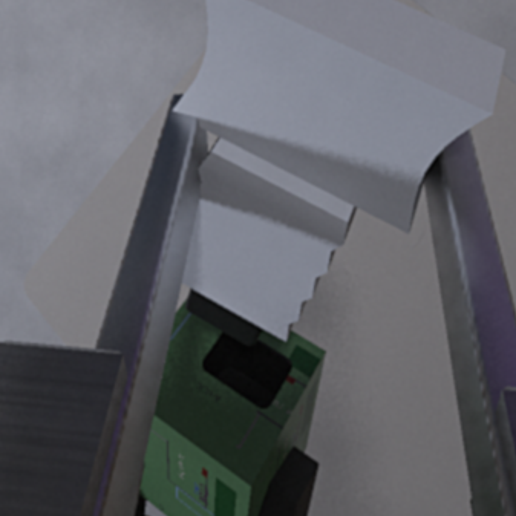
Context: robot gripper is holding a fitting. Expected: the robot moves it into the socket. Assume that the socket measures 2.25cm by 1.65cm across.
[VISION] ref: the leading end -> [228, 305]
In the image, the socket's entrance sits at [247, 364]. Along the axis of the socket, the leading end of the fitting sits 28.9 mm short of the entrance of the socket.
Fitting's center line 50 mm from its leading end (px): [276, 196]
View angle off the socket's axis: 29°
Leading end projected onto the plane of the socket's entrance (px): [225, 365]
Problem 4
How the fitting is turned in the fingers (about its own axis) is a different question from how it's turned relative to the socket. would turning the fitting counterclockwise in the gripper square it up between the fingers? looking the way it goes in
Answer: yes
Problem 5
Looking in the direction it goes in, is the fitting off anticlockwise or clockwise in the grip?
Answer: clockwise
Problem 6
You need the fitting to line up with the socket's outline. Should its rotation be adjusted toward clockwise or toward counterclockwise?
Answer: It should be adjusted toward clockwise.
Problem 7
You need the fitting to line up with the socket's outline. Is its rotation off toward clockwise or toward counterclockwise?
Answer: It's off toward counterclockwise.
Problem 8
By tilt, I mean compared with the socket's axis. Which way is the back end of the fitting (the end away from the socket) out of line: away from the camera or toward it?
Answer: Toward it
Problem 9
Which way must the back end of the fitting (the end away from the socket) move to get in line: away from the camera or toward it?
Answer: Away from the camera
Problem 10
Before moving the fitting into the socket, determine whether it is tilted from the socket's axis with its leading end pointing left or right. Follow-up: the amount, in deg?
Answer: Left, 10°
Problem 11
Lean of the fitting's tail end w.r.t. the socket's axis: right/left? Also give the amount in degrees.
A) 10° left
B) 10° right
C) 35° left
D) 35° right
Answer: B
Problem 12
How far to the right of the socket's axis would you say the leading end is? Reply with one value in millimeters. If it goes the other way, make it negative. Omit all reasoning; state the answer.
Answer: -6.2
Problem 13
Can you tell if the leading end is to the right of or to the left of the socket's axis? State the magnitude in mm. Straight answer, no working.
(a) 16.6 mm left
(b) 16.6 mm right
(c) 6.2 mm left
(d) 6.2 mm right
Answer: c
